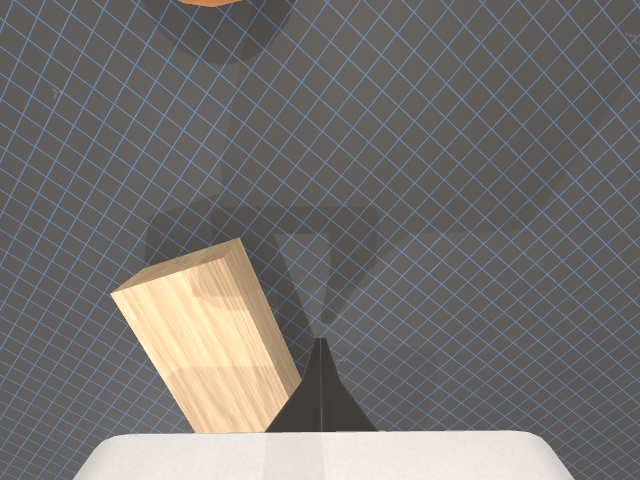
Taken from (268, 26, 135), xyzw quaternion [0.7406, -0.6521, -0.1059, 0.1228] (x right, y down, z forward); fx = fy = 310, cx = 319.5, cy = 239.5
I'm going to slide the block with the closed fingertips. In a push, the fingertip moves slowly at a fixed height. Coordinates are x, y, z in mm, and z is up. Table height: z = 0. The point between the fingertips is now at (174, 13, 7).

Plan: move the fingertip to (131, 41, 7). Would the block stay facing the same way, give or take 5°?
No.
